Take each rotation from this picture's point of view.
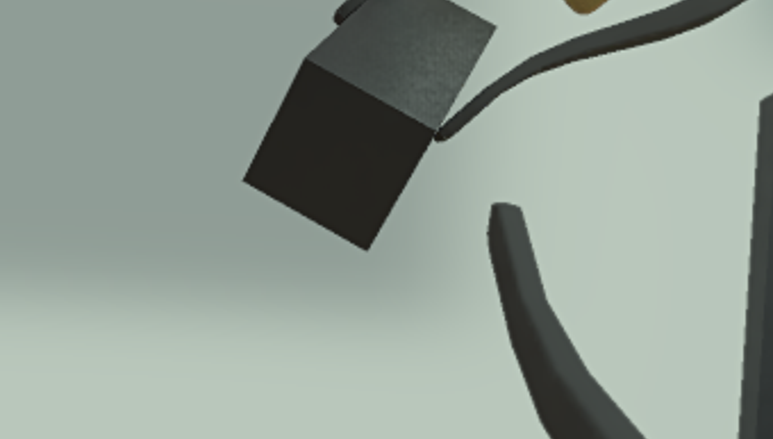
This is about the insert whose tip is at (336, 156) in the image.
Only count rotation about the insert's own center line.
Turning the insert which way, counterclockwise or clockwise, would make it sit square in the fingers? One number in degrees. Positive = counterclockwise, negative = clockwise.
-21
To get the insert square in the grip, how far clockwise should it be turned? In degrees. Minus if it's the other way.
21
